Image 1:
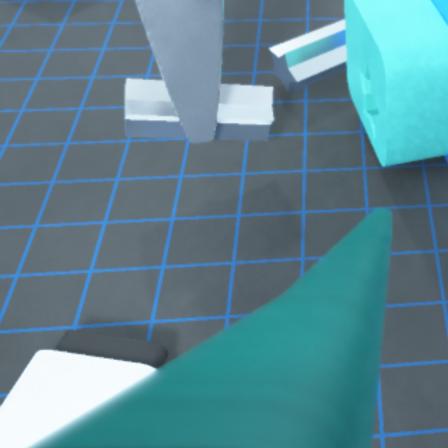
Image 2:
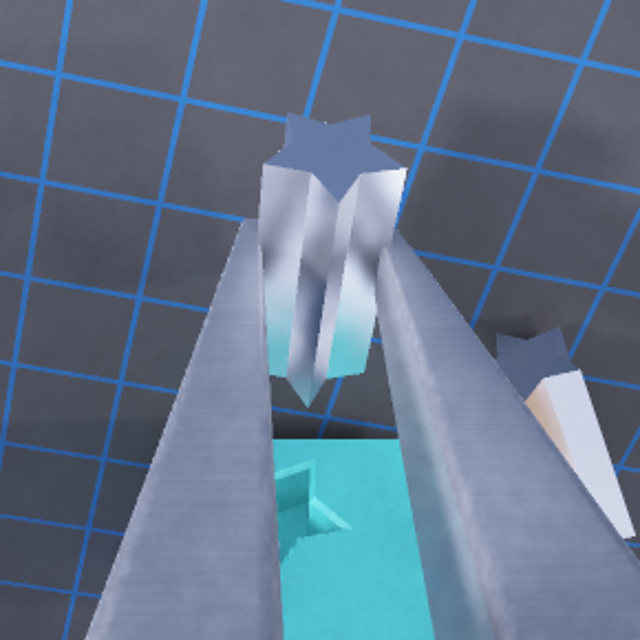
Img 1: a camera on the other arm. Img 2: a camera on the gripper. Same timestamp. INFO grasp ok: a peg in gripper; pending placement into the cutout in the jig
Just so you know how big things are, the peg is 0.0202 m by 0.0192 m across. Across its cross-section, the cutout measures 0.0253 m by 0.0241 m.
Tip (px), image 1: (268, 111)
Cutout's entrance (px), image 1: (368, 100)
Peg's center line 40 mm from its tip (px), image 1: (150, 106)
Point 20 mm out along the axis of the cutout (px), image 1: (314, 109)
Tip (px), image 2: (304, 355)
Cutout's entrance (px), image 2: (273, 507)
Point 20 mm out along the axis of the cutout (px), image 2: (275, 428)
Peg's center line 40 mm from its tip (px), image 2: (327, 189)
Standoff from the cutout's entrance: 0.0358 m
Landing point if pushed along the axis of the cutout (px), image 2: (298, 502)
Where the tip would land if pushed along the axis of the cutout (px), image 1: (365, 95)
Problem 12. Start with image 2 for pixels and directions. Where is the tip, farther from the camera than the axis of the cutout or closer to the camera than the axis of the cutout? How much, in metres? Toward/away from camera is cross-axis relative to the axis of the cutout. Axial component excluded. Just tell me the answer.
Farther, 0.0017 m
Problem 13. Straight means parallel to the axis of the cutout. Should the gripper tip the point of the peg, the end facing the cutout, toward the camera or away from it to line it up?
Toward the camera
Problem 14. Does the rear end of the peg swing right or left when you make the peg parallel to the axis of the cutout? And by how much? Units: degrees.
Left, 3°
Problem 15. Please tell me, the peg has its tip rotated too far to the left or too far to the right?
Too far to the left.
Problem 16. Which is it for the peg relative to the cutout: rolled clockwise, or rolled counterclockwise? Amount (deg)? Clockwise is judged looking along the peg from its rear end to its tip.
0°
